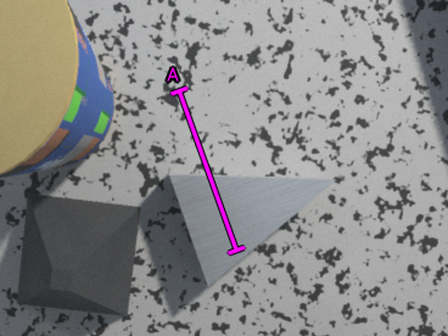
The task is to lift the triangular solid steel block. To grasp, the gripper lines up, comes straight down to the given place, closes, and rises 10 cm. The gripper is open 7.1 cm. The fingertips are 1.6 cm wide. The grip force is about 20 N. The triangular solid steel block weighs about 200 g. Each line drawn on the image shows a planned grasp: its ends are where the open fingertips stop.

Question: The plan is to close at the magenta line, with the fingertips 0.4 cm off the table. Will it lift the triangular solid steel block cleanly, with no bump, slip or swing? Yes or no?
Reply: No
